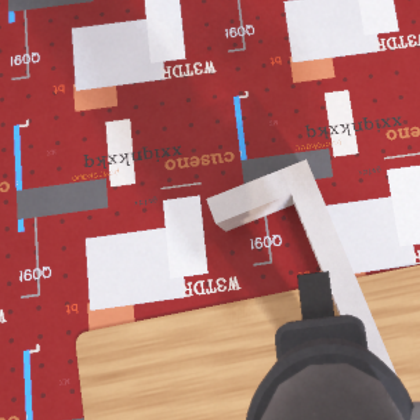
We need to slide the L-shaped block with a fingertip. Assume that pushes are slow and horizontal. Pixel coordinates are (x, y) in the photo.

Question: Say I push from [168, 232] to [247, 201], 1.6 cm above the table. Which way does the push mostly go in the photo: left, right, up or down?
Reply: right

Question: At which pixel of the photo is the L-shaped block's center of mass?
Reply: [314, 253]

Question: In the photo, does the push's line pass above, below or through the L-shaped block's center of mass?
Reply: Above it

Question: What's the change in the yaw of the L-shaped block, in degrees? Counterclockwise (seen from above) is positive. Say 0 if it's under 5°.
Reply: -13
